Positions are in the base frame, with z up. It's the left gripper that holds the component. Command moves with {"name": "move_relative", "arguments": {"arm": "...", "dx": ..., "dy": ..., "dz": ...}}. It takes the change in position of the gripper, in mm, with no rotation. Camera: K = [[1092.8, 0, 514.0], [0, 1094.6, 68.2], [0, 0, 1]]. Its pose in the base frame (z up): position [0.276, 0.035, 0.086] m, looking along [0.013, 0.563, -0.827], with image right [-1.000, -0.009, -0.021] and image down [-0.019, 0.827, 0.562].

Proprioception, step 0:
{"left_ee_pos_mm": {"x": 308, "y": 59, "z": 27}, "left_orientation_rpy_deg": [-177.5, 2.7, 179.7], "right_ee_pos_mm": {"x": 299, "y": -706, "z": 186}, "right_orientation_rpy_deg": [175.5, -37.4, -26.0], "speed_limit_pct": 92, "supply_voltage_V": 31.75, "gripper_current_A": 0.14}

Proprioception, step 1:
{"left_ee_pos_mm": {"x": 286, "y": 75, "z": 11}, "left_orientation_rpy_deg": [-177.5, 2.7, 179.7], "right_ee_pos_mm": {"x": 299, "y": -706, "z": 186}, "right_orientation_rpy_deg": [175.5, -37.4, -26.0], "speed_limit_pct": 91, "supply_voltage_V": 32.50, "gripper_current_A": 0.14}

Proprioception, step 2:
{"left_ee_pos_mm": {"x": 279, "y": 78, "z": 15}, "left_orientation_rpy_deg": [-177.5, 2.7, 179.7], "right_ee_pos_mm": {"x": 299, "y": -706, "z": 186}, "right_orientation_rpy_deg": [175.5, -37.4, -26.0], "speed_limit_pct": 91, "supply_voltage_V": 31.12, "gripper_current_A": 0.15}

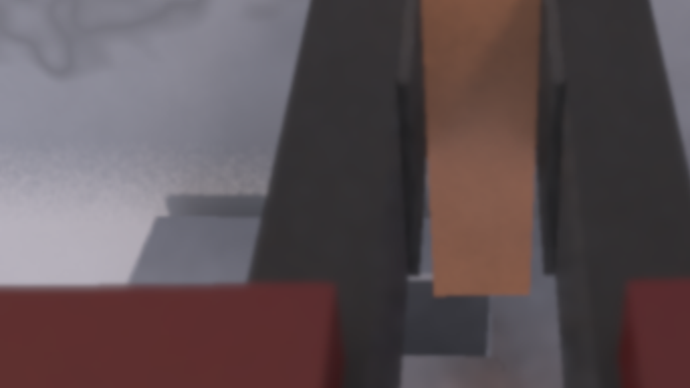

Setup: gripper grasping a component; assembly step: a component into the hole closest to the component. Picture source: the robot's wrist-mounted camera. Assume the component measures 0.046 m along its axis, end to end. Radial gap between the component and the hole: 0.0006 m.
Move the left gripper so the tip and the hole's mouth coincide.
{"name": "move_relative", "arguments": {"arm": "left", "dx": 4, "dy": 7, "dz": 0}}
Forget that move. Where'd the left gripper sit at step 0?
{"x": 308, "y": 59, "z": 27}
